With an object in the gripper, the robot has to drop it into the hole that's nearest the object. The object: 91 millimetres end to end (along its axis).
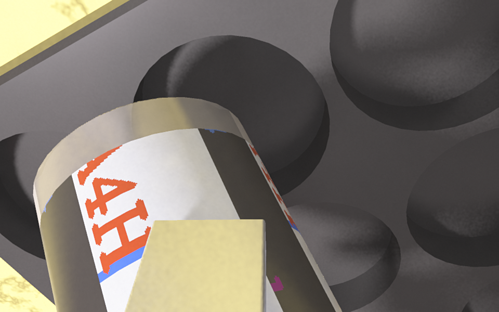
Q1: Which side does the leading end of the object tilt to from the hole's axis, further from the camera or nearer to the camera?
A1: Nearer
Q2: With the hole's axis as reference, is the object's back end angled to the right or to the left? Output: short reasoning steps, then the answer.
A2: Leading end at (146, 169)
10 mm back along its center line: (157, 198)
If it were straight, that would be at (137, 192)
The difference has a component of 19.7 px to the right
At about 3.98 px/mm, that's 19.7 / 3.98 = 4.9 mm
Its back end leans asin(4.9 / 10) = 29° that way, so its leading end points to the left
Answer: Right
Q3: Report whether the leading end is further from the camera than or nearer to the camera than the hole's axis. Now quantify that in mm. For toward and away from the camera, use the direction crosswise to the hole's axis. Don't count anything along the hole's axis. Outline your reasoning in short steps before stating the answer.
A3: Leading end at (146, 169), hole at (230, 130)
Gap along the axis ≈ 16.6 mm
Pushed straight in, it lands at (157, 136)
Its miss has a component of 22.9 px further from the camera
Scale that way ≈ 2.85 px/mm
Offset = 22.9 / 2.85 = 8.0 mm
Answer: Further, 8.0 mm
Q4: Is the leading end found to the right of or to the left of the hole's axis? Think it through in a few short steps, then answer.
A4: Leading end at (146, 169), hole at (230, 130)
Gap along the axis ≈ 16.6 mm
Pushed straight in, it lands at (157, 136)
Its miss has a component of 69.2 px to the left
Scale that way ≈ 3.41 px/mm
Offset = 69.2 / 3.41 = 20.3 mm
Answer: Left
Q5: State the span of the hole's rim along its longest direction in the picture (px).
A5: 198 px
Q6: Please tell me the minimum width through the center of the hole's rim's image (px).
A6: 170 px
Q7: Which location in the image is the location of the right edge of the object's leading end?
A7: (234, 153)
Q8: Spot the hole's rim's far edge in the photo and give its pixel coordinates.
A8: (209, 203)
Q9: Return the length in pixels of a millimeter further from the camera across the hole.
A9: 2.9
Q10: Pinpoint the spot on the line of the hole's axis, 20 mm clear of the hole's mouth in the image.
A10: (225, 170)
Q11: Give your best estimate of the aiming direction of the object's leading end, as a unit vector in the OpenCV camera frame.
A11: [-0.40, -0.76, 0.52]
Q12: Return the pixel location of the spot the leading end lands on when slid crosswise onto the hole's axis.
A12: (226, 163)
